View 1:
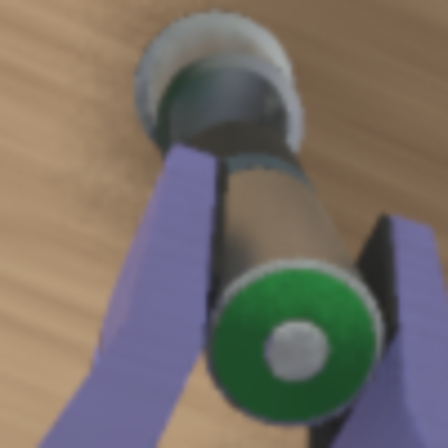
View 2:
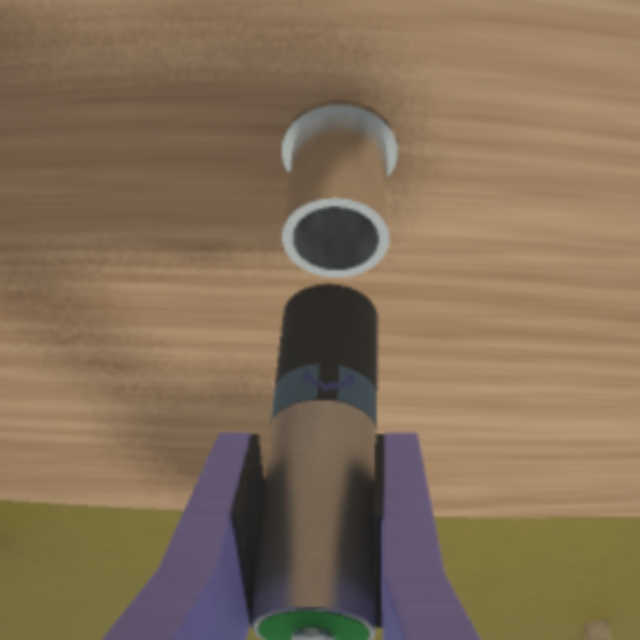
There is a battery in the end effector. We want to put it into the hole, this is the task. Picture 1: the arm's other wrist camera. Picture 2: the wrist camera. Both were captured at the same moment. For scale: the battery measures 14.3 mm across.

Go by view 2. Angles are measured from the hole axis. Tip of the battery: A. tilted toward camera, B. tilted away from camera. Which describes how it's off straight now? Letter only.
B

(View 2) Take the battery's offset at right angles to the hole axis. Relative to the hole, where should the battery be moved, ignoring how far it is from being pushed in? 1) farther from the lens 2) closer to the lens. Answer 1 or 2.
1

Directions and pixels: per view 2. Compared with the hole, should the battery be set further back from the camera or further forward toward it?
Further back
